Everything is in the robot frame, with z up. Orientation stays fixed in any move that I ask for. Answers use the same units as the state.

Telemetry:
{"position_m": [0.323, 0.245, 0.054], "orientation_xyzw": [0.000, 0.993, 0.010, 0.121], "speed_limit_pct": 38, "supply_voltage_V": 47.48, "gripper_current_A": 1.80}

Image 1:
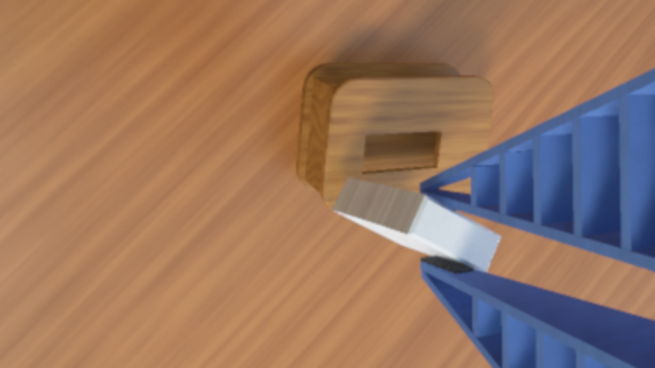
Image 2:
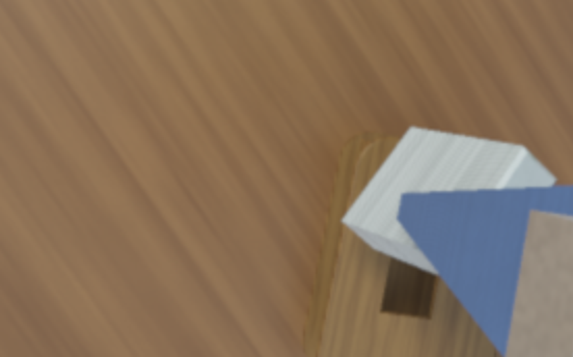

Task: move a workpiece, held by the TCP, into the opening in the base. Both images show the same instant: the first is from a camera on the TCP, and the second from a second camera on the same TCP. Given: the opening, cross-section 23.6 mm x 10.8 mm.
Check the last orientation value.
[0.000, 0.993, 0.010, 0.121]
